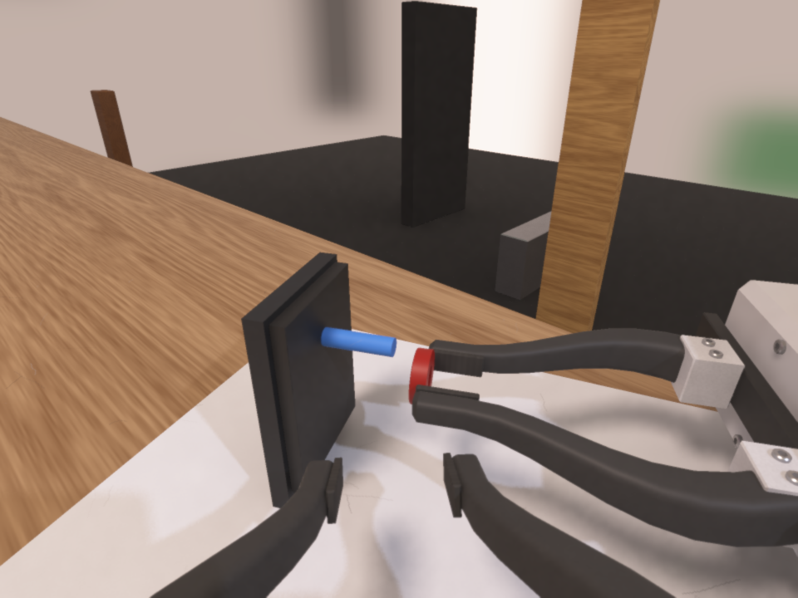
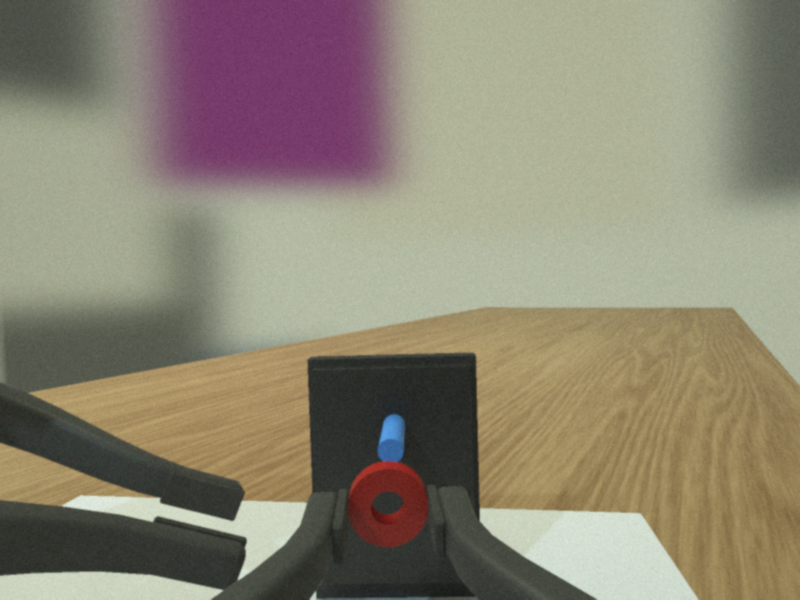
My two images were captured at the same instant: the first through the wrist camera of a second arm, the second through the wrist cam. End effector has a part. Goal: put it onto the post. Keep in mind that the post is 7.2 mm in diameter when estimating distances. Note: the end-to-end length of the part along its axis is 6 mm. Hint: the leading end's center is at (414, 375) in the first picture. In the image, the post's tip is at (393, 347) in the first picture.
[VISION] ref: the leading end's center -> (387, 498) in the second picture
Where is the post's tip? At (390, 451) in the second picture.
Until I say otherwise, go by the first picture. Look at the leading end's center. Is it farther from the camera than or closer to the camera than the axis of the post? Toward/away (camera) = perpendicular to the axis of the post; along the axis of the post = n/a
farther
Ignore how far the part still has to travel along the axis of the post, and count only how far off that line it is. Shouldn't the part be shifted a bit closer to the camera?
Yes
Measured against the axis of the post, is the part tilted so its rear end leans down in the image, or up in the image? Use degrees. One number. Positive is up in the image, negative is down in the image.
1
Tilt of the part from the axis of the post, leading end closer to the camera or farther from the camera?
closer
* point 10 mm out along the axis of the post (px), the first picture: (420, 351)
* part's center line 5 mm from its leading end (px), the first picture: (427, 377)
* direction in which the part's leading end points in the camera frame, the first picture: [-0.98, -0.11, 0.18]
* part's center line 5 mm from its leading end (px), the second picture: (388, 506)
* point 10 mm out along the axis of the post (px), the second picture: (388, 463)
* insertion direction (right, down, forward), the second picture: [0.03, -0.04, 1.00]
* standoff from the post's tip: 8.0 mm
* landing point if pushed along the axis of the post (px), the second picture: (389, 487)
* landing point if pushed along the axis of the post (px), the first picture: (393, 371)
